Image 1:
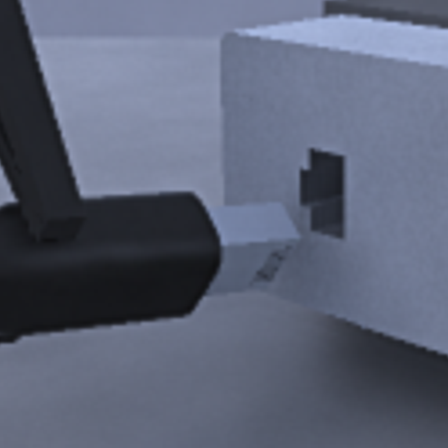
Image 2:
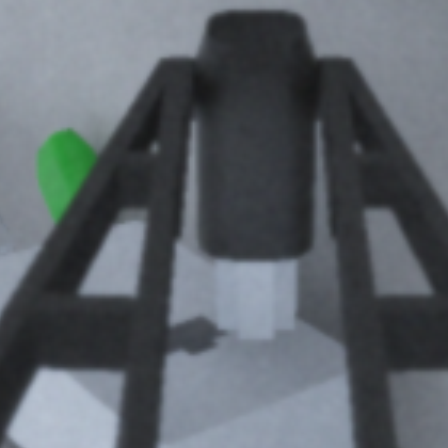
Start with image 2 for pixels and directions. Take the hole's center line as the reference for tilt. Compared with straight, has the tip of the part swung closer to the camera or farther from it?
farther
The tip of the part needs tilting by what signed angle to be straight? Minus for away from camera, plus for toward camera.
+8°
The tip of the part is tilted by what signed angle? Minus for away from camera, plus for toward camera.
-8°
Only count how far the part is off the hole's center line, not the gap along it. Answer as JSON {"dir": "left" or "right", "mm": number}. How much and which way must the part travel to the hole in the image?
{"dir": "left", "mm": 10.9}
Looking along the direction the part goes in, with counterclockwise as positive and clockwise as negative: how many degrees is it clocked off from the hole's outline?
-38°
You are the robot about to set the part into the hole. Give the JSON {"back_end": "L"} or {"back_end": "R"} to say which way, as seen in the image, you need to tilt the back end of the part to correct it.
{"back_end": "R"}
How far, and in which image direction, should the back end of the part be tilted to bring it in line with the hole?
2° to the right
